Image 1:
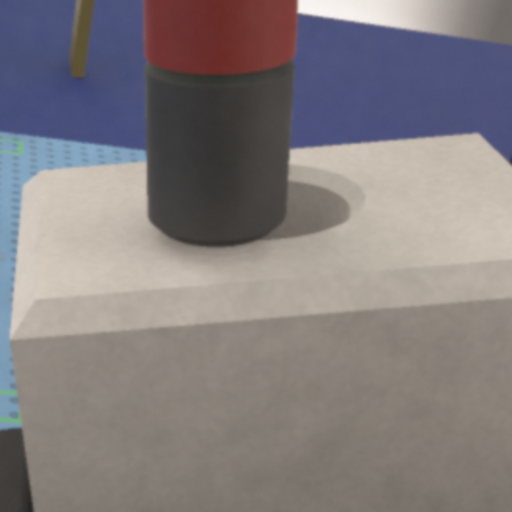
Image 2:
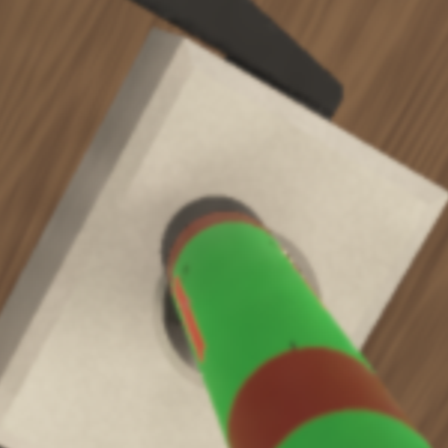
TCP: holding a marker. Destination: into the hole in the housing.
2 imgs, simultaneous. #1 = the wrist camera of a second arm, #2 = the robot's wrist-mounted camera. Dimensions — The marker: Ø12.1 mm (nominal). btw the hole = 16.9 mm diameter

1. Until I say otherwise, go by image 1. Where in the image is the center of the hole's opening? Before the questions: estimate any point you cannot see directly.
(258, 198)
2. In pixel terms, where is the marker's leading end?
(216, 223)
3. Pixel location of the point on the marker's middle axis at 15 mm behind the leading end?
(219, 46)
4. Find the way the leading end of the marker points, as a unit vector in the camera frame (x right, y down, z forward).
[0.03, 0.82, 0.58]
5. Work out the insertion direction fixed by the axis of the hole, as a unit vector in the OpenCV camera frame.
[0.07, 0.83, 0.56]
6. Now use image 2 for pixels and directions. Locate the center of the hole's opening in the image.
(237, 310)
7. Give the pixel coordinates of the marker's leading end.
(213, 249)
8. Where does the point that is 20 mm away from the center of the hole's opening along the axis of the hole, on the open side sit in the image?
(262, 340)
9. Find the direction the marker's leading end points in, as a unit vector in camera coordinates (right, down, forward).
[-0.03, -0.36, 0.93]
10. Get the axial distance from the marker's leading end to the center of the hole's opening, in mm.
0.4 mm
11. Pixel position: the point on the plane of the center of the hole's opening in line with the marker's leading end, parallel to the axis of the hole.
(213, 248)
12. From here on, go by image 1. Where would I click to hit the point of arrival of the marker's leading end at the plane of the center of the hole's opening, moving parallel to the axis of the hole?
(216, 227)
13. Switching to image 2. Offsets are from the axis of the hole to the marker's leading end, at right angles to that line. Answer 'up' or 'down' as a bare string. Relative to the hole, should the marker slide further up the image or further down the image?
down
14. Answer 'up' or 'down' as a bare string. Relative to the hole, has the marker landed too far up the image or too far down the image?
up
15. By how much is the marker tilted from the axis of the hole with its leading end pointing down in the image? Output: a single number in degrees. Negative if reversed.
-1.1
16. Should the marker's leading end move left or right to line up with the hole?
Right
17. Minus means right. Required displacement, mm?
-2.8 mm
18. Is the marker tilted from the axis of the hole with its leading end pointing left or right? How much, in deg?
Right, 2.2°
